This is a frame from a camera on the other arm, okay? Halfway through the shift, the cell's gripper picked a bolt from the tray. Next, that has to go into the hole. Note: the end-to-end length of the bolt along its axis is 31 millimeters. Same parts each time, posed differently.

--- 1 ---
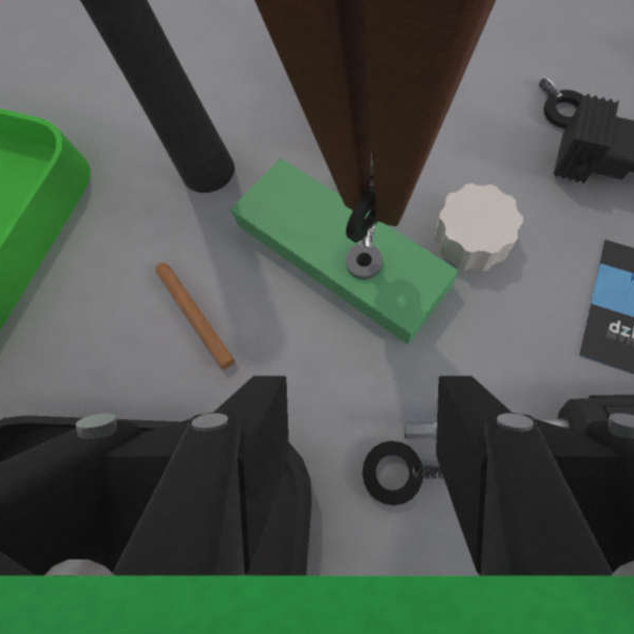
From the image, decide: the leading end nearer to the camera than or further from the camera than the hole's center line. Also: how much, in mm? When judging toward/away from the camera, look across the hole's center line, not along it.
1.9 mm further
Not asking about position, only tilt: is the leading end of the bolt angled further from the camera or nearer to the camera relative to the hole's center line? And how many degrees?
2.1° further
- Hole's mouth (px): (364, 259)

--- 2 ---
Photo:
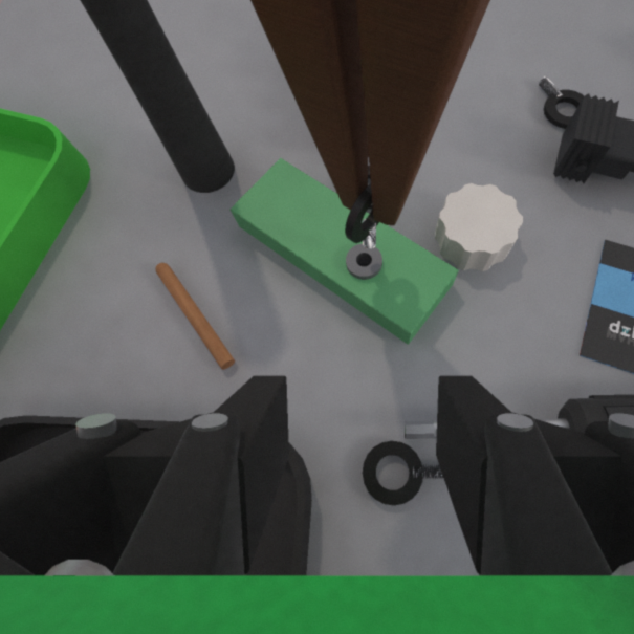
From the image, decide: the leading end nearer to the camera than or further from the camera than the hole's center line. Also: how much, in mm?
1.5 mm further
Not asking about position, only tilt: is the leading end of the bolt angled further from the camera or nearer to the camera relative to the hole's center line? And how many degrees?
0.0°
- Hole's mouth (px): (364, 259)
